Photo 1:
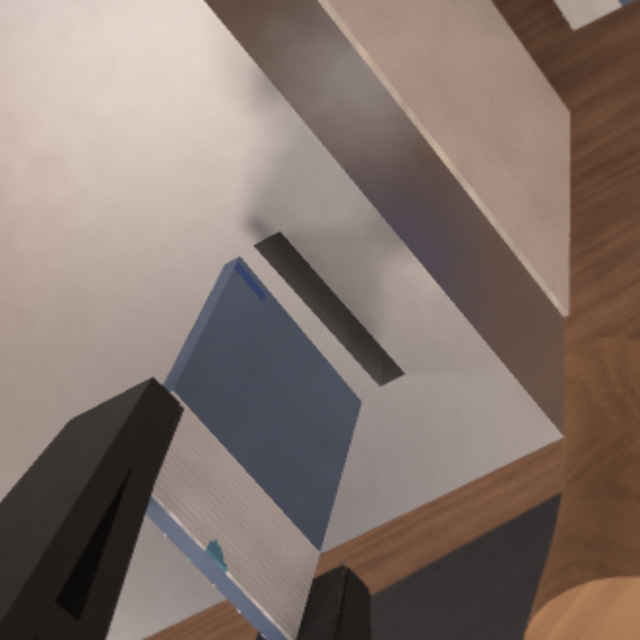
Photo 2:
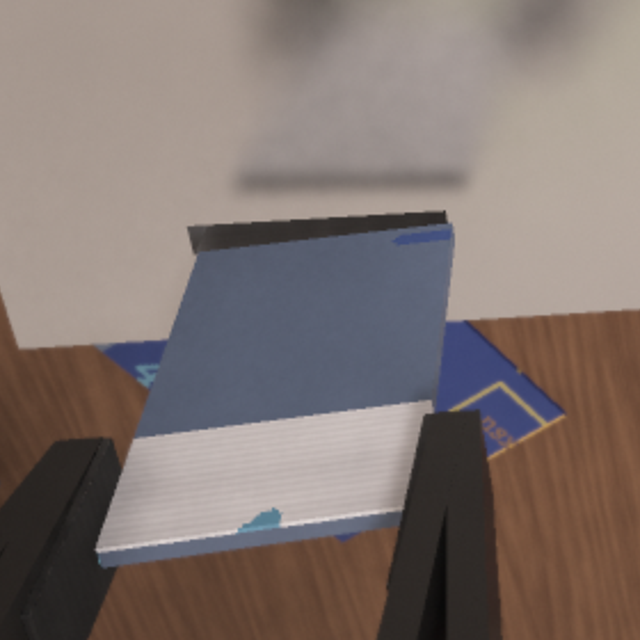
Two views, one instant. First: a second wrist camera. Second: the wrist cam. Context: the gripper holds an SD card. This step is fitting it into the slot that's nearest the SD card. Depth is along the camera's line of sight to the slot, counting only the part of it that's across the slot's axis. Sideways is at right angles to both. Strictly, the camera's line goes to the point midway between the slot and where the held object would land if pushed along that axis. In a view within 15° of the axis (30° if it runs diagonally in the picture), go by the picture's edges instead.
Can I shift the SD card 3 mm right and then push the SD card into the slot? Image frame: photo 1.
Not yet. Swing the SD card's back end 2.9° right and 3.1° away from the camera, pivoting on its leading end. Then make that move, and guide it straight in.
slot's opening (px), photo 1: (331, 311)
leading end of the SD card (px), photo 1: (295, 333)
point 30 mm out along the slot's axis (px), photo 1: (274, 526)
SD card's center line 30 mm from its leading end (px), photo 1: (213, 547)
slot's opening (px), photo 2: (319, 232)
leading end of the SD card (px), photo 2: (329, 244)
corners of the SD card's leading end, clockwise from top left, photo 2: (199, 250), (452, 221), (455, 237), (203, 267)
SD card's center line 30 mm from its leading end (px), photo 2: (266, 514)
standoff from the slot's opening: 4 mm
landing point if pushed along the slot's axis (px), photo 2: (339, 213)
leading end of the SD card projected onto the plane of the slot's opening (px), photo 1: (303, 307)
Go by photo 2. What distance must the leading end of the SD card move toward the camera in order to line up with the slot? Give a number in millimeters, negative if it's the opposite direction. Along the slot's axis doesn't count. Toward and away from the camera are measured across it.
-3
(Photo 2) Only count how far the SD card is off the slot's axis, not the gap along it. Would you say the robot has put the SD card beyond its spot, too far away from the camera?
No
